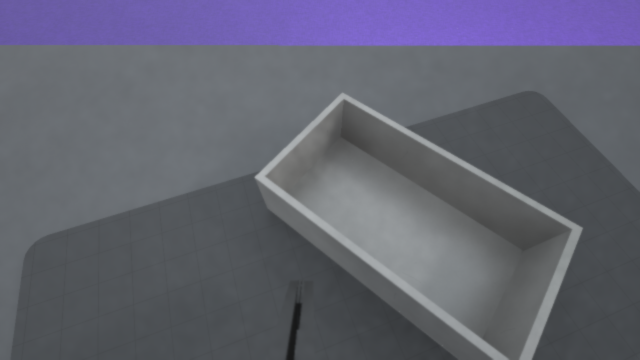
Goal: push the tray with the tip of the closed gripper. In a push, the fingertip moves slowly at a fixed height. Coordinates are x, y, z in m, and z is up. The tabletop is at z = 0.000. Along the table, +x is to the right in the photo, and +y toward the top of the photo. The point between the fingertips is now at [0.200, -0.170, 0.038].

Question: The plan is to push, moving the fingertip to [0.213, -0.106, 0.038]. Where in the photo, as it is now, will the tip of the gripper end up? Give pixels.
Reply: [328, 176]

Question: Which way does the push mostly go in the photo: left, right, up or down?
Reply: up

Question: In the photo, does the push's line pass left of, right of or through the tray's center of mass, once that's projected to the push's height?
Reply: Left of it

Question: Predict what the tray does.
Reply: It slides, and turns clockwise by about 25° (seen from above).

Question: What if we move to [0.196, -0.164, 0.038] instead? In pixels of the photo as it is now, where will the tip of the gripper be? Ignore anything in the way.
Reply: [296, 278]

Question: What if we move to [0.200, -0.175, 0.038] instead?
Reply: [301, 302]

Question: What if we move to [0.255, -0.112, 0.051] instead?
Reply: [407, 173]
